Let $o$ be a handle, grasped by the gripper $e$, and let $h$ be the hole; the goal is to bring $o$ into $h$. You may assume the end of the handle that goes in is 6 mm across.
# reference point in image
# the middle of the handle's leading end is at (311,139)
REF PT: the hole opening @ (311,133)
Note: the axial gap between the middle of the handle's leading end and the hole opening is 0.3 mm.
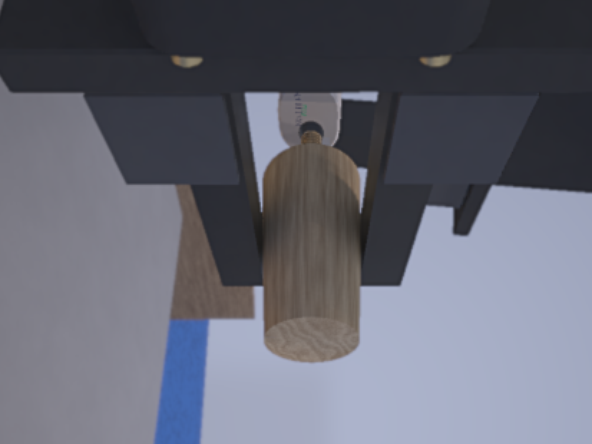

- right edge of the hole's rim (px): (323,134)
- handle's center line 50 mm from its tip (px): (311,294)
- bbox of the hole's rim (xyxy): [298, 121, 323, 144]
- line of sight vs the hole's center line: 40°
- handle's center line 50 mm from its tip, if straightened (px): (298,294)
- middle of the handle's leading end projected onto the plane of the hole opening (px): (311,138)
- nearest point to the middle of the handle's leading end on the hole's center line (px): (311,133)
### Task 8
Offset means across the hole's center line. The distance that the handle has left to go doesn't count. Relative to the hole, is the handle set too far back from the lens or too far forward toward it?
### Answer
Too far back from the lens, 2 mm.
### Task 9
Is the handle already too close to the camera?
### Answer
No
